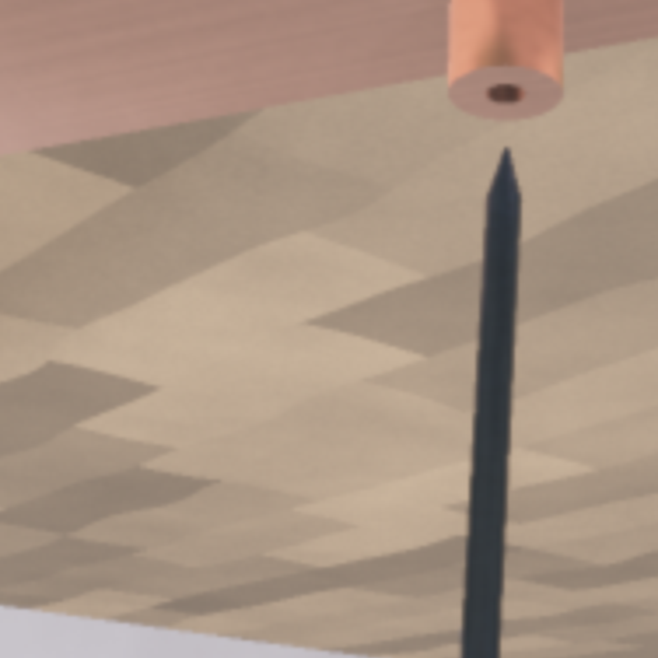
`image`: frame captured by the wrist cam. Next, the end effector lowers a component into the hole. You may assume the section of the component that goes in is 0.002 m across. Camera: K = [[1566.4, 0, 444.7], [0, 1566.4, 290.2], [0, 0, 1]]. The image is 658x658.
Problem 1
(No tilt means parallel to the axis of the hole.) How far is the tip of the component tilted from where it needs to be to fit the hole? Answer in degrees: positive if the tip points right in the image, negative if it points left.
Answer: +2°
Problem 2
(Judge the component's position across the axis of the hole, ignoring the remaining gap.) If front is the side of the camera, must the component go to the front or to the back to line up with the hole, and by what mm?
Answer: To the back, 2 mm.
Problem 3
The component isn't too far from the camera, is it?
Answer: No, it isn't.
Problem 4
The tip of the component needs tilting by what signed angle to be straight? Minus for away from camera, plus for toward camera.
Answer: -3°
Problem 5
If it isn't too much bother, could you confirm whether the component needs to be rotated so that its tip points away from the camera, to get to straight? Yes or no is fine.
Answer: Yes
